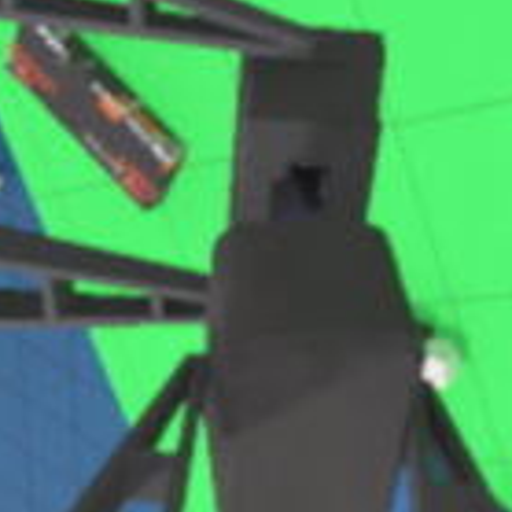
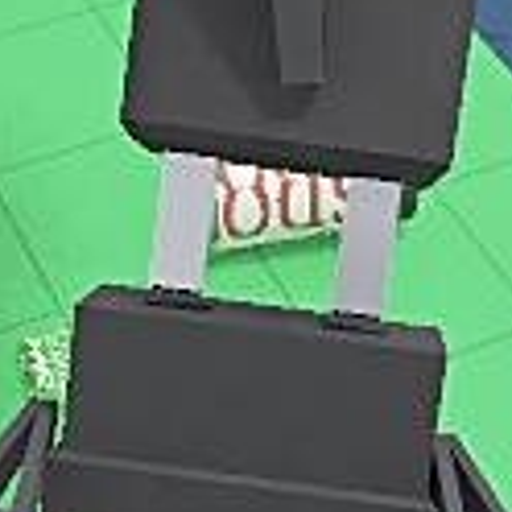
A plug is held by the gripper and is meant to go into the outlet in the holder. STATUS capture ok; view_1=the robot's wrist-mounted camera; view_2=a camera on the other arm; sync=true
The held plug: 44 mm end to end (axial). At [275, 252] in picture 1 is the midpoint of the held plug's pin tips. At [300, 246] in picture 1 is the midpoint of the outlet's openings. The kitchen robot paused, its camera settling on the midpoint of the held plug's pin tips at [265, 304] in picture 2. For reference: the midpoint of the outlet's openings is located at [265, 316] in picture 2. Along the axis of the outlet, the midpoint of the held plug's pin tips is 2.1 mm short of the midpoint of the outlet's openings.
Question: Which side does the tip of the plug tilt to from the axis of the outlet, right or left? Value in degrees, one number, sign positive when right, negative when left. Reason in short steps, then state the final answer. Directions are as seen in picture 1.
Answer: Tip at [275, 252]
30 mm back along its center line: [303, 381]
If it were straight, that would be at [274, 380]
The difference has a component of 28.6 px right
At about 7.09 px/mm, that's 28.6 / 7.09 = 4.0 mm
Its tail end leans asin(4.0 / 30) = 8° that way, so its tip points left
Answer: -8

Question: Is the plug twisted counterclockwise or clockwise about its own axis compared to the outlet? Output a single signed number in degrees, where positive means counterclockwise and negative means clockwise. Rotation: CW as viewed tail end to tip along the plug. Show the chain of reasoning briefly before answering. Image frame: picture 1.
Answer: Across its tip, its midline runs from [263, 252] to [288, 252]
Matched to the outlet, that would run from [263, 252] to [288, 252]
So it's rolled about 0°
Answer: 0

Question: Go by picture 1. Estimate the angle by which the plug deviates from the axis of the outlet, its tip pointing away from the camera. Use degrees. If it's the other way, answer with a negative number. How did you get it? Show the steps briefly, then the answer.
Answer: If it were straight, the plug would be seen about 36° from end-on
It's seen about 38° from end-on
Its tail end leans 38 - 36 = 2° farther from the camera, so its tip points closer to the camera
Answer: -2

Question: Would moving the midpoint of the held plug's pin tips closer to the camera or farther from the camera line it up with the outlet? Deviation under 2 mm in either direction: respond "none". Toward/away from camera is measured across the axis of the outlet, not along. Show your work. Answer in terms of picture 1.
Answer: Picture 1: tip at [275, 252], outlet at [300, 246]
Picture 2: tip at [265, 304], outlet at [265, 316]
Let g be the gap along the axis, d the offset away from picture 1's camera, and s the offset to the right in picture 1
s ≈ -3.8 mm
In picture 1 it looks 0.8 mm out along the axis: 0.59 g + 0.81 d + 0.01 s = 0.8
In picture 2 it looks 1.4 mm out along the axis: 0.99 g + 0.01 d + 0.16 s = 1.4
Solving: g = 2.0 mm, d = -0.4 mm
Answer: none
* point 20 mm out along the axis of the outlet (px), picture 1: [301, 327]
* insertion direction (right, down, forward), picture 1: [0.00, -0.69, 0.72]
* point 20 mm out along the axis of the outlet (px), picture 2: [286, 153]
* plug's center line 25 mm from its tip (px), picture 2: [294, 94]
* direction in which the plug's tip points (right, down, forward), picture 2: [-0.14, 0.98, 0.13]
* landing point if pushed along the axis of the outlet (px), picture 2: [263, 321]
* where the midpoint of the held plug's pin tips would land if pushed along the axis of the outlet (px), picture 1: [275, 244]
